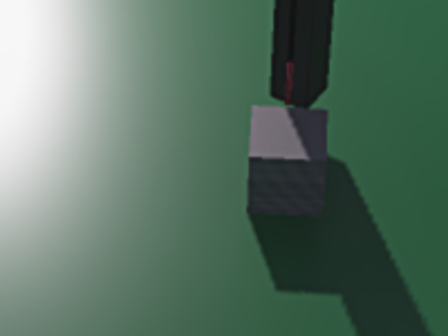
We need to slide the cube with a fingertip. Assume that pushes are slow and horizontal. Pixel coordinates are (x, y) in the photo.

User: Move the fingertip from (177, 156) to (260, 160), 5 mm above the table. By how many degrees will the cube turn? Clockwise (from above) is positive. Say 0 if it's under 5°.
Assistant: 29
